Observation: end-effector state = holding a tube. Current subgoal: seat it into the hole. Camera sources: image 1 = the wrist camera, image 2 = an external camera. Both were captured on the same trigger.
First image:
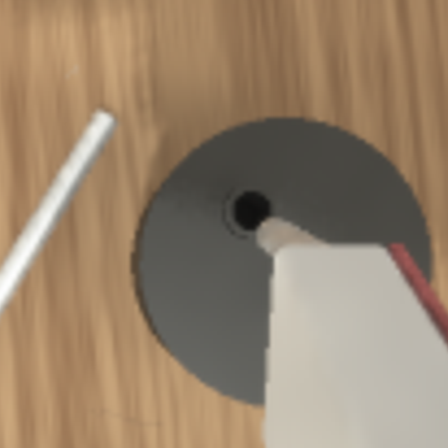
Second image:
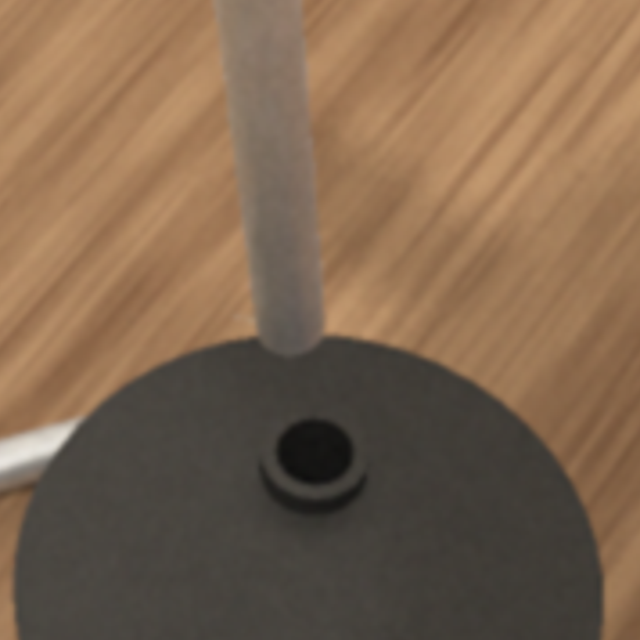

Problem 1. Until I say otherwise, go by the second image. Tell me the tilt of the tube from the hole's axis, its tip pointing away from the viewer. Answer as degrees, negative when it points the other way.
6.5
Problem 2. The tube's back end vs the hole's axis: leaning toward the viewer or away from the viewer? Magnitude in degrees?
6.5° toward
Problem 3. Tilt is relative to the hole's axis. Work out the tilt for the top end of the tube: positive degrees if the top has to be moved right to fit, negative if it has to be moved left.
+4.7°
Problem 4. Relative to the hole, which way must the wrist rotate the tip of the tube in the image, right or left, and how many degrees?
Left, 4.7 degrees
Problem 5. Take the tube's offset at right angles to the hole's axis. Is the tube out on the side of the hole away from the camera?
No
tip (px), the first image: (274, 235)
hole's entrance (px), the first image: (252, 211)
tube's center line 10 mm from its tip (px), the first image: (283, 241)
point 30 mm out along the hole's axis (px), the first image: (275, 202)
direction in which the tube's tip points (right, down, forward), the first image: [0.00, -0.10, 0.99]
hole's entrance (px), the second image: (314, 451)
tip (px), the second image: (290, 324)
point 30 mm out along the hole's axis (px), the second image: (330, 283)
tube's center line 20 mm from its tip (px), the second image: (279, 211)
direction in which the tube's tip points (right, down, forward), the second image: [0.11, 0.43, 0.90]
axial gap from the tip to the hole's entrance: 29.6 mm
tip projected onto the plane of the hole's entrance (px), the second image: (278, 488)
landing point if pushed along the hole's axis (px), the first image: (251, 239)
